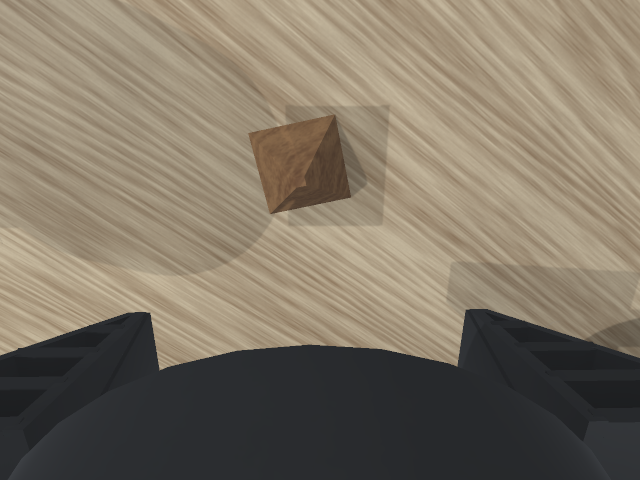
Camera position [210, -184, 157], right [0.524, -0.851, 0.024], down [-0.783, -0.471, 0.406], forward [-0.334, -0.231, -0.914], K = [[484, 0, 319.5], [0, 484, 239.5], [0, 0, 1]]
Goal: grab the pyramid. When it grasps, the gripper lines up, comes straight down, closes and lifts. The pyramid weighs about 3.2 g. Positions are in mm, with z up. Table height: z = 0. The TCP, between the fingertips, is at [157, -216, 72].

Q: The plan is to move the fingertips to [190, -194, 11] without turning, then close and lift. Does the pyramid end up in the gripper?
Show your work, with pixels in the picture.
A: Open fingertips: [192, 107] and [412, 107]
Their height above the table: 11 mm
Way in: clear.
Between the pads: nothing. They close 6 mm to the side of it.
Answer: No.

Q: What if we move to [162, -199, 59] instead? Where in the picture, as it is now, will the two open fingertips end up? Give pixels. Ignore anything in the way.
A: [111, 258] and [399, 256]
